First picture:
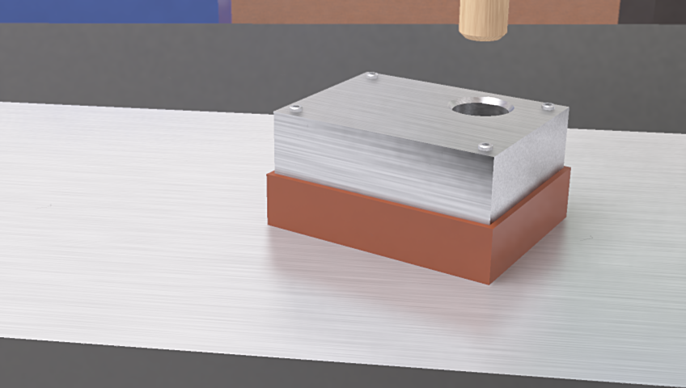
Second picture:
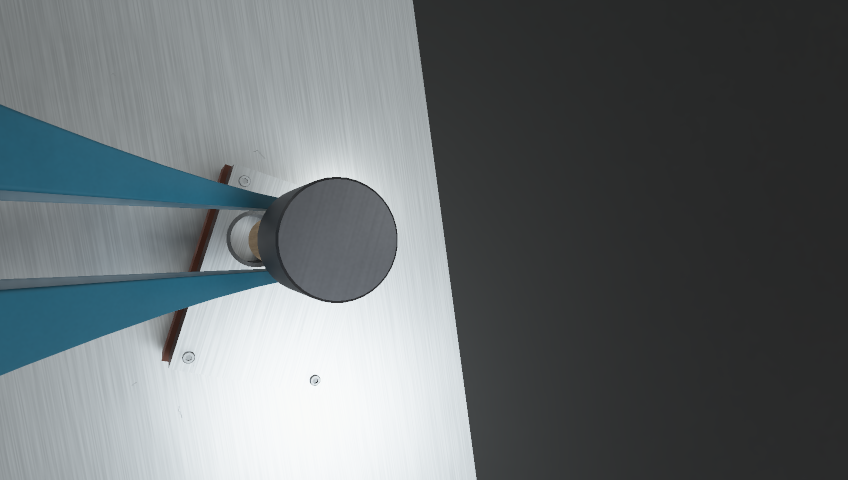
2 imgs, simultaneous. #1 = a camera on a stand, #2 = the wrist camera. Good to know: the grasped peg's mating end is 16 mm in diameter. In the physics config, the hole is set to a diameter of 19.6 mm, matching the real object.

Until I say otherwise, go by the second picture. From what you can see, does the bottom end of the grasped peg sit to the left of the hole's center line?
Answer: No
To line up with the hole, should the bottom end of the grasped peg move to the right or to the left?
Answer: Left
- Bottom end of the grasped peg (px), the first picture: (482, 36)
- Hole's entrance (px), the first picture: (480, 106)
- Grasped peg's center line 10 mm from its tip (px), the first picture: (484, 7)
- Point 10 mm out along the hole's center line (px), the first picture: (482, 78)
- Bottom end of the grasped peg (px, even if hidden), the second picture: (270, 240)
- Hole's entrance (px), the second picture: (256, 238)
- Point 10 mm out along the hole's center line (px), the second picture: (260, 238)
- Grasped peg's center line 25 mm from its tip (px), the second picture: (284, 240)
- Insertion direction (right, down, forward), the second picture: [-0.44, 0.00, 0.90]
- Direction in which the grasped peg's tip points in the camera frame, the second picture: [-0.44, 0.00, 0.90]
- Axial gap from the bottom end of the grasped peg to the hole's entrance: 25 mm
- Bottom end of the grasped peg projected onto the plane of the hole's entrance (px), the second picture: (260, 240)
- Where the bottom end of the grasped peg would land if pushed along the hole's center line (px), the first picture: (478, 107)
